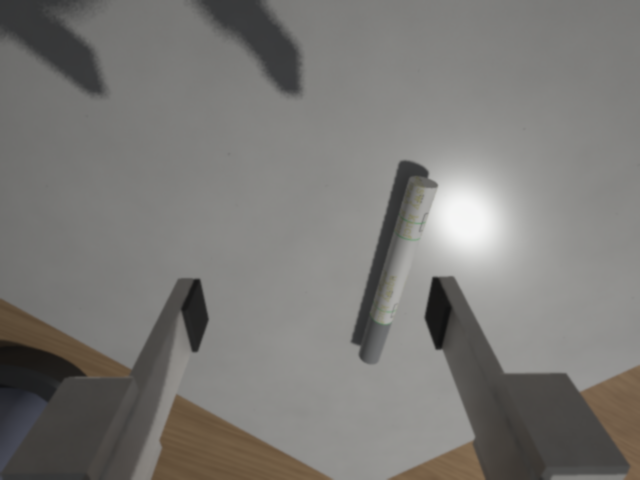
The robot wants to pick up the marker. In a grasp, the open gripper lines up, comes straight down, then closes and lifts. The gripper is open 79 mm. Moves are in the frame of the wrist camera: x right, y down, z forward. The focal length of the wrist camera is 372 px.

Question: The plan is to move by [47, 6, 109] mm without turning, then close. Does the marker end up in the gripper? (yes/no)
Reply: yes

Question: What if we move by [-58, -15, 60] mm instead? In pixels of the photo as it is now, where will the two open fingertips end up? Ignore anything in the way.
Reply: [128, 251] and [281, 250]

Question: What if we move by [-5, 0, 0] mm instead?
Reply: [192, 299] and [414, 297]

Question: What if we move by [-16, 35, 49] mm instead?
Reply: [204, 356] and [366, 354]

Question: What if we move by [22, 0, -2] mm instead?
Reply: [265, 300] and [490, 298]
